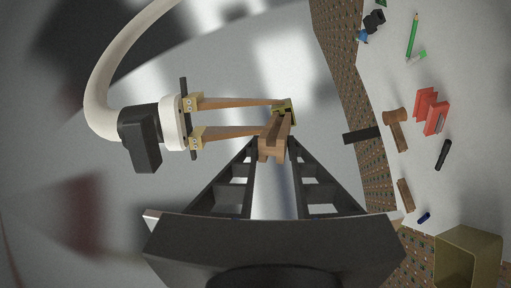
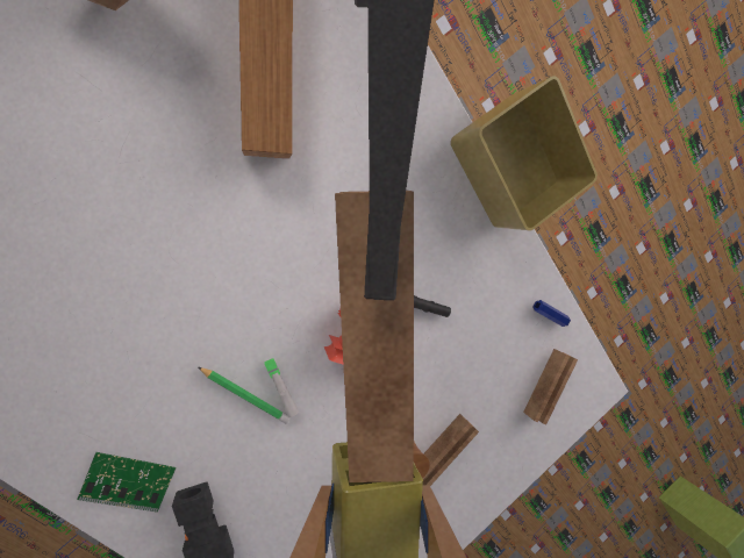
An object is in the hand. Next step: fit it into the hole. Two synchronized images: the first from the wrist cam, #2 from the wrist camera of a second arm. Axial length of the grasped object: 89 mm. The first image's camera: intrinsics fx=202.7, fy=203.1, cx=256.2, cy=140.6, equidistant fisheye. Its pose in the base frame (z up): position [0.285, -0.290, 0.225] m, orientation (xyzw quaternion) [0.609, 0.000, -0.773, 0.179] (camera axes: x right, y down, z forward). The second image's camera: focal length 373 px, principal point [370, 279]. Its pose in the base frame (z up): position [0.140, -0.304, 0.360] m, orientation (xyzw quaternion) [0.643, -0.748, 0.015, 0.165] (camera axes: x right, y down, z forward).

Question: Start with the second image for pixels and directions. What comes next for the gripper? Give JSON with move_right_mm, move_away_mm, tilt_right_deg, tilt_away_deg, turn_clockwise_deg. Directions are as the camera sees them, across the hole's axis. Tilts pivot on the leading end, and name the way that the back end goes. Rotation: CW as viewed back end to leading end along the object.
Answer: {"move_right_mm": -2.0, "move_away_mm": 1.5, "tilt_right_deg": 3, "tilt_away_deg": 6, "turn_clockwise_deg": -14}

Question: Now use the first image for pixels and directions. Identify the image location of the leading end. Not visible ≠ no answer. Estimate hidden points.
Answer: [282, 120]

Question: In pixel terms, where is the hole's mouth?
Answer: [283, 118]

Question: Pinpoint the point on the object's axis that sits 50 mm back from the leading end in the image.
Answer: [277, 134]

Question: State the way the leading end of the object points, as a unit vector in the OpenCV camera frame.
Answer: [0.22, -0.36, 0.91]

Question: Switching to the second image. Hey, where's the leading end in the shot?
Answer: [380, 458]

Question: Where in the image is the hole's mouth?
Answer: [374, 460]

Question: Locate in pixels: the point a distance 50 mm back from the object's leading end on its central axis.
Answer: [377, 321]

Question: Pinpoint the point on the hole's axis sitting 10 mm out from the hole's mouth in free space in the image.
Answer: [375, 434]

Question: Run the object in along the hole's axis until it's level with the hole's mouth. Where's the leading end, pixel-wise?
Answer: [380, 463]

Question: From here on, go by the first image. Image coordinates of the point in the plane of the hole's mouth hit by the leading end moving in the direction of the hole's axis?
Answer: [282, 119]

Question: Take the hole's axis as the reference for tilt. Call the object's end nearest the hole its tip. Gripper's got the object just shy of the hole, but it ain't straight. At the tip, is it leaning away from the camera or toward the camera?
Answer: Away

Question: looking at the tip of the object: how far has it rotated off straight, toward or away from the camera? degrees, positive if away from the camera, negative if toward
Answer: +4°
